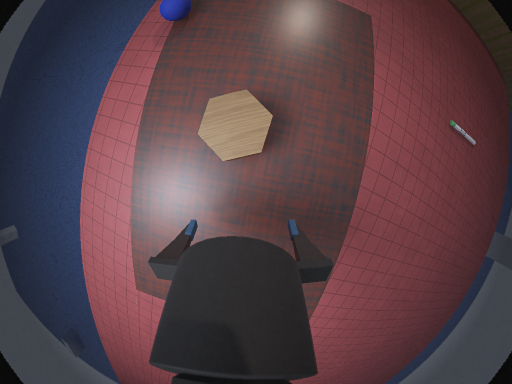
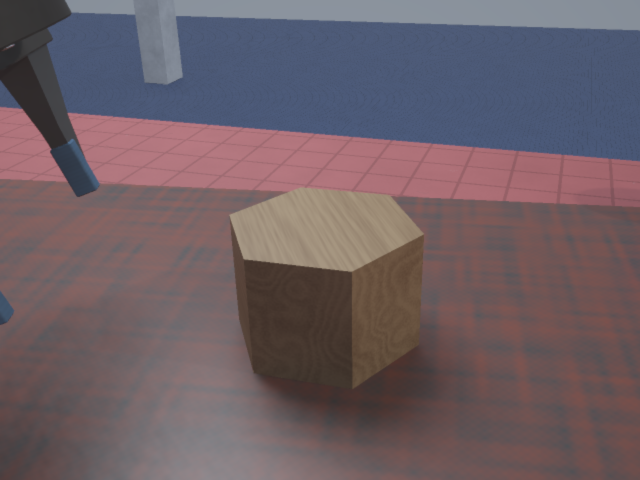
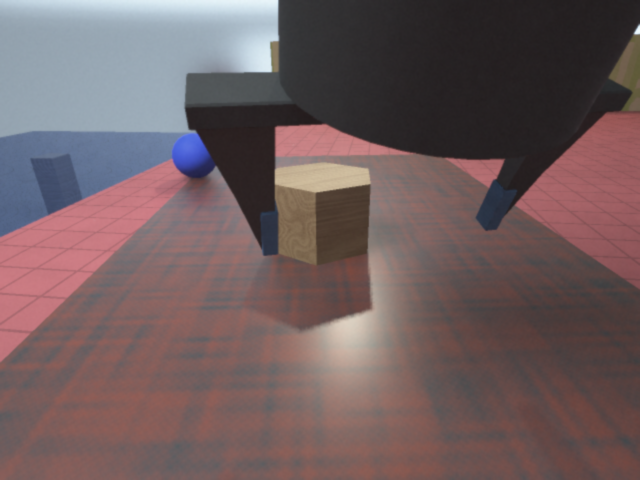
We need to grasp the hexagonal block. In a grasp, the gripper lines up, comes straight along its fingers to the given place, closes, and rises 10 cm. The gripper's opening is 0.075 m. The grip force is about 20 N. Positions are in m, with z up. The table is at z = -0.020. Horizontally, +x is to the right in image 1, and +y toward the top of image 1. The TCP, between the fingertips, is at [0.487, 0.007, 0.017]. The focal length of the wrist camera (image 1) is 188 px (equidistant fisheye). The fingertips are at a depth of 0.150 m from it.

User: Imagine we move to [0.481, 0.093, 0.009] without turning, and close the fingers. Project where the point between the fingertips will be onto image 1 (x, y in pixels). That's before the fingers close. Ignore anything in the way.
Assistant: [235, 116]

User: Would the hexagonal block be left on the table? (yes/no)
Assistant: no
